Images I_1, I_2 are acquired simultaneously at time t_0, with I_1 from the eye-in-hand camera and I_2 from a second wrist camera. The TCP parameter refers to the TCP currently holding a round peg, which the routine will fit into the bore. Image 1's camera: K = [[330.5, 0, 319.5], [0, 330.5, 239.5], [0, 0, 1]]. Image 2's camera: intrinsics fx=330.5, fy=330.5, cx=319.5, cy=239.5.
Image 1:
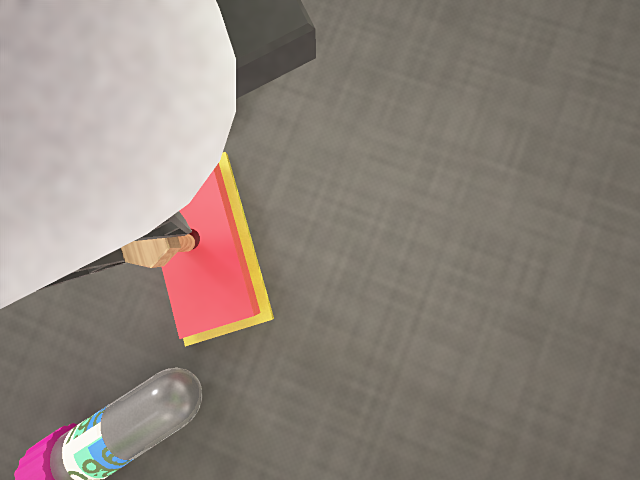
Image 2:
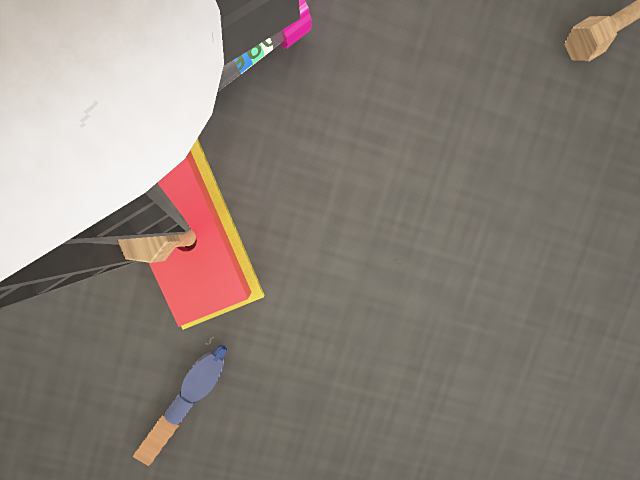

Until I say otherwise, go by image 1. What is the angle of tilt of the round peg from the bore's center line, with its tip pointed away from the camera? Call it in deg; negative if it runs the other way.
5

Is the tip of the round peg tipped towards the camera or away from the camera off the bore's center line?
away

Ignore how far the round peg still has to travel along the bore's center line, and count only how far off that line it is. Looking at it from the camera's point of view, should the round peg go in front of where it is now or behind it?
front

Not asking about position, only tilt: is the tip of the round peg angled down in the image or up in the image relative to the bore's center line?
up

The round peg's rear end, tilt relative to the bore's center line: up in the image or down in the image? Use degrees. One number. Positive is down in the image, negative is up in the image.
4
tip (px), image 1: (186, 242)
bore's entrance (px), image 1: (189, 239)
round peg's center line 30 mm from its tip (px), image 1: (151, 242)
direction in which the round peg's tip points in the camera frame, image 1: [-0.02, 0.01, 1.00]
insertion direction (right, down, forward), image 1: [0.05, 0.11, 0.99]
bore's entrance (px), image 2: (185, 240)
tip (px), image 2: (187, 237)
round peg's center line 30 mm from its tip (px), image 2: (149, 237)
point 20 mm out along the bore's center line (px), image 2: (166, 246)
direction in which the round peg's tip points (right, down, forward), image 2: [0.01, -0.02, 1.00]
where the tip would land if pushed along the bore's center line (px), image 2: (187, 237)
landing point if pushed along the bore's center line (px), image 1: (186, 242)

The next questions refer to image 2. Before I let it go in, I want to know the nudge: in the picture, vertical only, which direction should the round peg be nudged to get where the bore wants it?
Down
